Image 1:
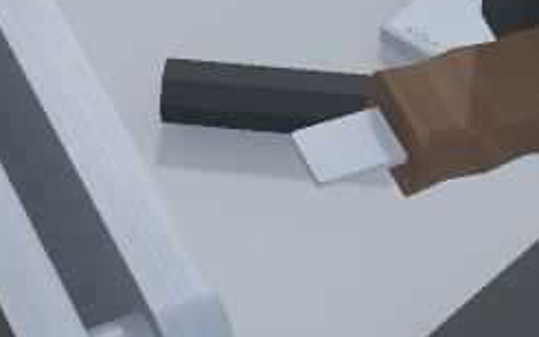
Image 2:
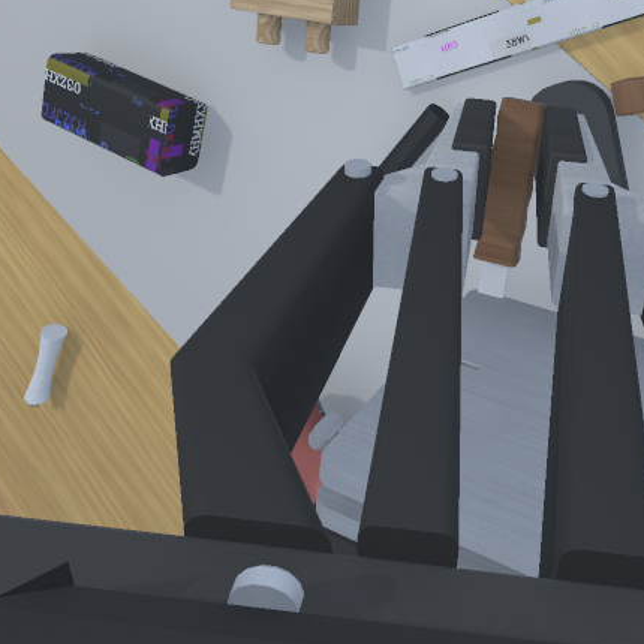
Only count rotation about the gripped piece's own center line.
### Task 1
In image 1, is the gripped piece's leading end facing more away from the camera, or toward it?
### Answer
Toward

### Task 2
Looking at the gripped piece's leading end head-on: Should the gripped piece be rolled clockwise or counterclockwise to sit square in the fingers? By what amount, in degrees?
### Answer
Clockwise, 11.6 degrees
